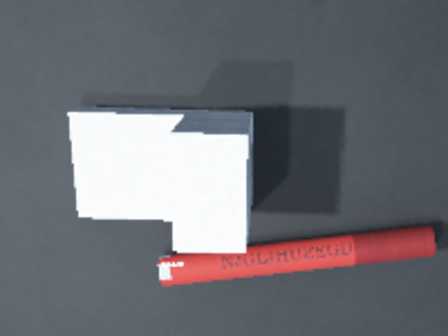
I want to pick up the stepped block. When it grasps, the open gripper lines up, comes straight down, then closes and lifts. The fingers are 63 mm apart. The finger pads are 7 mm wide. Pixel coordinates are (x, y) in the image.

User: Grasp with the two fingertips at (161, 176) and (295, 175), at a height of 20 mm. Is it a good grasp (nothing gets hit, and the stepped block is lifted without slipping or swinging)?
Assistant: Yes.
